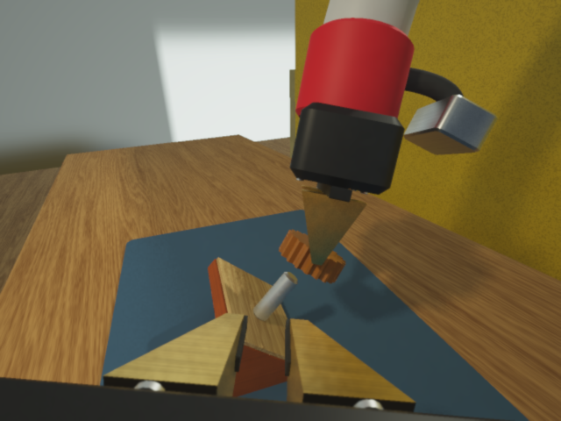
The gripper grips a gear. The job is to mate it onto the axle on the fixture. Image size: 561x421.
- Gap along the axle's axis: 14 mm

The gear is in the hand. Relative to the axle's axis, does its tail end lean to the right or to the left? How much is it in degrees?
Left, 10.0°
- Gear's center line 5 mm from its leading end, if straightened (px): (311, 259)

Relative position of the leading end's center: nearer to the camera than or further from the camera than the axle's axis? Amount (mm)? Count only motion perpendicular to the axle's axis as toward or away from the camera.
Hard to tell from this view: probably between 7 mm nearer and 5 mm further. A closer look or another angle would help.
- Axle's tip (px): (292, 276)
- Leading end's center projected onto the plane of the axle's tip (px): (293, 279)
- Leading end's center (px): (306, 264)
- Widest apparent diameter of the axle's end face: 13 px
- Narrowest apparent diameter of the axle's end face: 4 px
